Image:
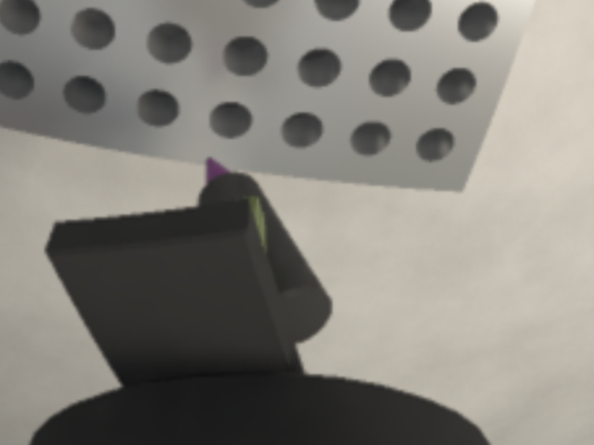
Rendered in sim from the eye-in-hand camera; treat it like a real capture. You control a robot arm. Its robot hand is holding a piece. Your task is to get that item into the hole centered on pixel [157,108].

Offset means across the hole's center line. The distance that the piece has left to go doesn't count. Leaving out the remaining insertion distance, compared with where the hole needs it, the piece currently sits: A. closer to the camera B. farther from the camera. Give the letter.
B

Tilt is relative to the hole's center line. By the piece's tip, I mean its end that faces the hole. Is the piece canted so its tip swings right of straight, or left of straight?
Left

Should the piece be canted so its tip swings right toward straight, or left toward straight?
Right

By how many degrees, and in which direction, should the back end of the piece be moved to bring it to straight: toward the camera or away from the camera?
5°, away from the camera

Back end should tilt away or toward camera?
away

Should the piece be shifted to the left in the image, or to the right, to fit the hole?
It should be shifted to the left.
